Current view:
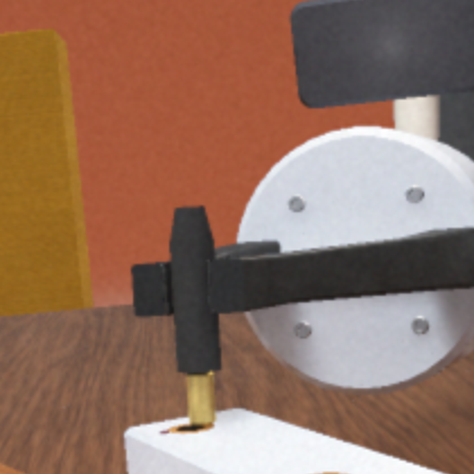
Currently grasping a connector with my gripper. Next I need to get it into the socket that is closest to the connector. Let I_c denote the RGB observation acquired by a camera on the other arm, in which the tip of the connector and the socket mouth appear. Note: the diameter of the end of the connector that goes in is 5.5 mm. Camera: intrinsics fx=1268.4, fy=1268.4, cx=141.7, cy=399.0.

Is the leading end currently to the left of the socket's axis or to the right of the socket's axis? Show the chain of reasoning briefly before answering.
Leading end at x=203, y=425, socket at x=191, y=428
Gap along the axis ≈ 0.3 mm
Pushed straight in, it lands at x=203, y=426
Its miss has a component of 12.1 px right
Scale that way ≈ 5.03 px/mm
Offset = 12.1 / 5.03 = 2.4 mm
Final answer: right
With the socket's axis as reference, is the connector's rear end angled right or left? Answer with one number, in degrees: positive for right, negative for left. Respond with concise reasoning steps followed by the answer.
Leading end at x=203, y=425
30 mm back along its center line: x=193, y=274
If it were straight, that would be at x=189, y=275
The difference has a component of 4.2 px right
At about 5.12 px/mm, that's 4.2 / 5.12 = 0.8 mm
Its rear end leans asin(0.8 / 30) = 2° that way, so its leading end points left
Final answer: 2
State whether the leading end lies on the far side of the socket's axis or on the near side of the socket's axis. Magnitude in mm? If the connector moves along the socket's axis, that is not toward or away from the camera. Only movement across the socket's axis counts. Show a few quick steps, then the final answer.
Leading end at x=203, y=425, socket at x=191, y=428
Gap along the axis ≈ 0.3 mm
Pushed straight in, it lands at x=203, y=426
Its miss has a component of 0.4 px to the far side
Scale that way ≈ 1.09 px/mm
Offset = 0.4 / 1.09 = 0.4 mm
Final answer: far side, 0.4 mm
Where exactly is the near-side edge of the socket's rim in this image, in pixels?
x=191, y=431
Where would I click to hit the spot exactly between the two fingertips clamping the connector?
x=187, y=288
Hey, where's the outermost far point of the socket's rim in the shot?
x=190, y=425
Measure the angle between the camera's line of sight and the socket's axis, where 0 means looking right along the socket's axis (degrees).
78°
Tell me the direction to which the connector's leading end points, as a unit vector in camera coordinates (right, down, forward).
[0.07, 0.99, 0.12]
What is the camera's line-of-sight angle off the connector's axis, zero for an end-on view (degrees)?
82°
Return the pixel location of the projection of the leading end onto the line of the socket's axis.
x=191, y=426
